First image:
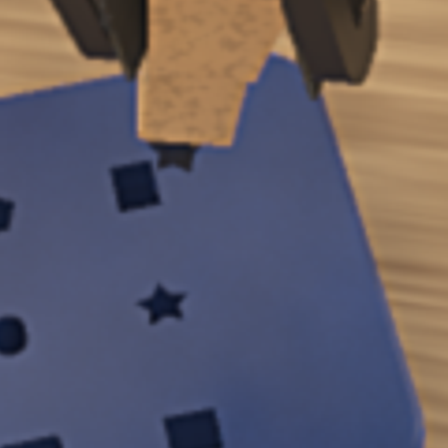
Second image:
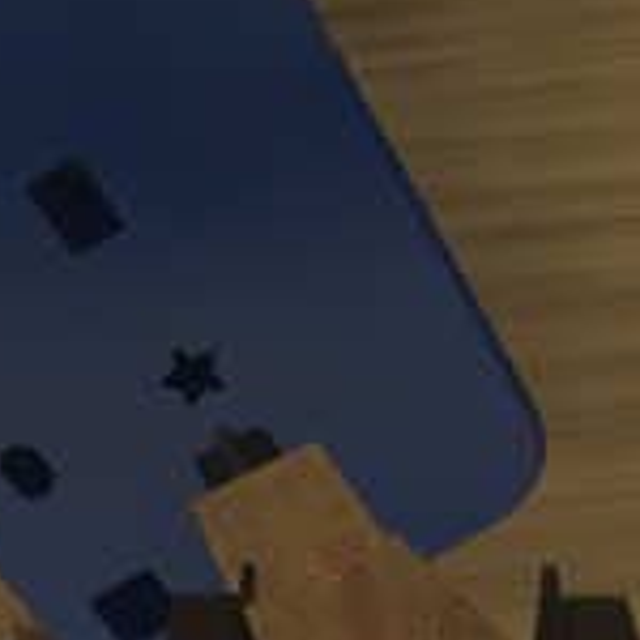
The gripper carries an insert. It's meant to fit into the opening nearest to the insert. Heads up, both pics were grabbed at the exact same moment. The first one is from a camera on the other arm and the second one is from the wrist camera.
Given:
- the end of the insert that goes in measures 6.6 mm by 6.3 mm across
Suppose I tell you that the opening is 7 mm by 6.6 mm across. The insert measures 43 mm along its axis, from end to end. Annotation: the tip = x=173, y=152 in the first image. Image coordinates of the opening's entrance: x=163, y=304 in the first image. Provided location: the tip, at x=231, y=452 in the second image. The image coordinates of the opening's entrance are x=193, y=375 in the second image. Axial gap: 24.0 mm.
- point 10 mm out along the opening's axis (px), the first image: x=155, y=253
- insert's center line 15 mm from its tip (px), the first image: x=189, y=80
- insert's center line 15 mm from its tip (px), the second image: x=295, y=554
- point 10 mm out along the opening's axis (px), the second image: x=199, y=423
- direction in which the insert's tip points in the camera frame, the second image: [-0.36, -0.55, 0.75]
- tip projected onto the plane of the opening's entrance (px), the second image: x=212, y=332
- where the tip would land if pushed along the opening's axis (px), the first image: x=190, y=280
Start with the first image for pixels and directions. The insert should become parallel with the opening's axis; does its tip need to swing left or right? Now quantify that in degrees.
10.8 deg right
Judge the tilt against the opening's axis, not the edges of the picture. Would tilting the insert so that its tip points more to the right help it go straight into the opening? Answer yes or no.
yes
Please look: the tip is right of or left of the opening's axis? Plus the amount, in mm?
3.7 mm right
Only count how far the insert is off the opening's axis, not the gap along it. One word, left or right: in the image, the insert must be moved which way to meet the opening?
left
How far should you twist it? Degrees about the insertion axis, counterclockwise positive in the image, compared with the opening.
+11.2
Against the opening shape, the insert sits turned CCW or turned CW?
CW
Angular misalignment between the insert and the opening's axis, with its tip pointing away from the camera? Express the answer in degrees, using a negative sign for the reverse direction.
+9.9
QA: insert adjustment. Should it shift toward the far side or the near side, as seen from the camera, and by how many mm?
Near side, 3.3 mm
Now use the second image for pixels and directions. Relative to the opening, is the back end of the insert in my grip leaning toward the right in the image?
Yes
